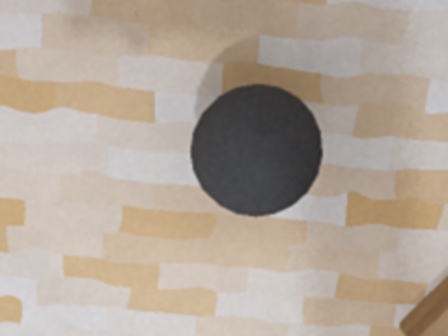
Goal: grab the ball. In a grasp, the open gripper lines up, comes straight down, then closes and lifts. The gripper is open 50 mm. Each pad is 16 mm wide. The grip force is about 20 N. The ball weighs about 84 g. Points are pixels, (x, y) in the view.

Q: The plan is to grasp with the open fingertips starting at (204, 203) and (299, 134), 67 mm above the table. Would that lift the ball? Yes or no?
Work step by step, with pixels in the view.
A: Way in: clear.
Between the pads: nothing. They close 3 mm short of it.
Answer: No
